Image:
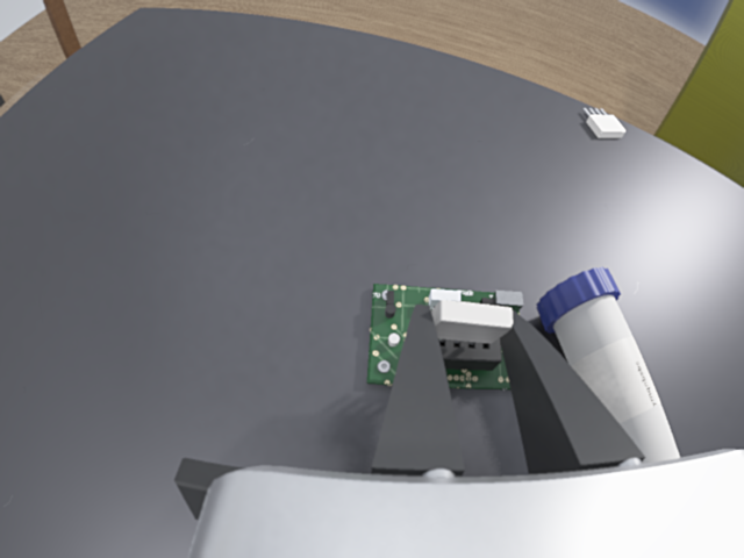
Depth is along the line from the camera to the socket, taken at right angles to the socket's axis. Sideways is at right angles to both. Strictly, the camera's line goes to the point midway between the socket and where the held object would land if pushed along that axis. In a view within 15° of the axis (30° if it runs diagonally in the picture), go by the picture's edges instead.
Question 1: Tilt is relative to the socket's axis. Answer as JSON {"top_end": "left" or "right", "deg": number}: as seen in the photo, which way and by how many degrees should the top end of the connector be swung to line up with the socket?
{"top_end": "left", "deg": 8}

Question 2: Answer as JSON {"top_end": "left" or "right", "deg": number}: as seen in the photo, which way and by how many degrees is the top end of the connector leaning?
{"top_end": "right", "deg": 8}

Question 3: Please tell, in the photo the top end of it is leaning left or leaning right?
right

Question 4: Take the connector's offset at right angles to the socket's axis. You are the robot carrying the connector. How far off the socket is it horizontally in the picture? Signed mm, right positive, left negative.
-5.2 mm

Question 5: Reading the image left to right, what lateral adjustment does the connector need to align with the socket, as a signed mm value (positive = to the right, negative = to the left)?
+5.2 mm

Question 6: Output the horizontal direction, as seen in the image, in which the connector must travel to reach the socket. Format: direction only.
right
